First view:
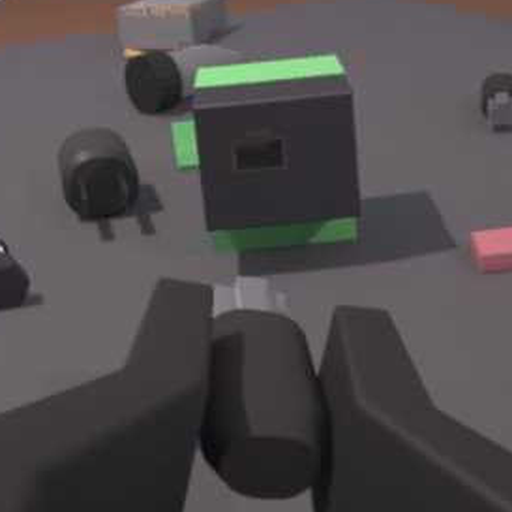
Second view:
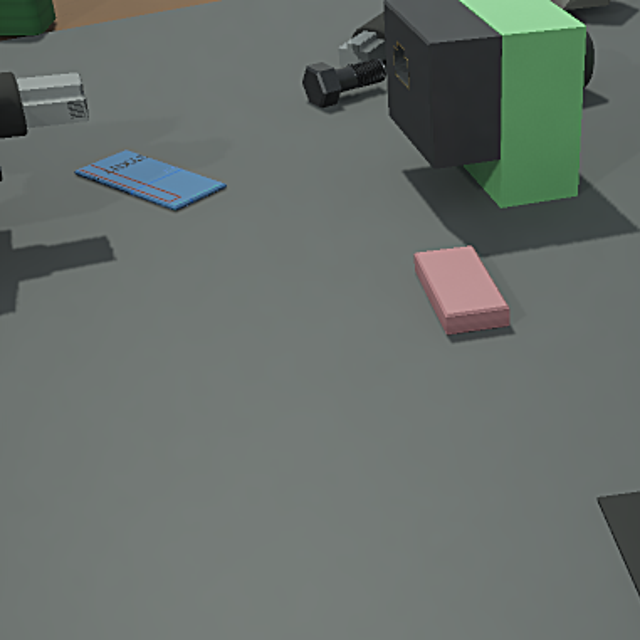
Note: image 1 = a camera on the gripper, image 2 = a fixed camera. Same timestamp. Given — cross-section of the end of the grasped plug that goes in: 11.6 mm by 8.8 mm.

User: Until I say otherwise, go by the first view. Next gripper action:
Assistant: Tilt the grasped plug's back end 3 degrees left, pivoting on its tip. Turn it 16 degrees counterclockwise, as seen from its back end. Shift the grasped plug 4.0 mm right. Then slide it straight in.
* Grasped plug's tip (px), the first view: [246, 306]
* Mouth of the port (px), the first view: [259, 155]
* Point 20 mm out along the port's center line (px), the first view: [260, 181]
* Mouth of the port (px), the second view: [401, 67]
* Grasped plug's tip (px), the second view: [83, 96]
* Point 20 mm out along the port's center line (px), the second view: [330, 75]
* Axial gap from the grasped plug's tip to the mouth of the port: 83.3 mm
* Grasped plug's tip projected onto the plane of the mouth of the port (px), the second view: [397, 62]
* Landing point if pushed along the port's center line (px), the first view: [243, 156]

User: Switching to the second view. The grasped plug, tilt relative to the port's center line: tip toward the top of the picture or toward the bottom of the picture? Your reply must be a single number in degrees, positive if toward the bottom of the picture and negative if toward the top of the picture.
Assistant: 0

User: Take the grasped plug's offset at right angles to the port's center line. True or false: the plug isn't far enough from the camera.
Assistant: False
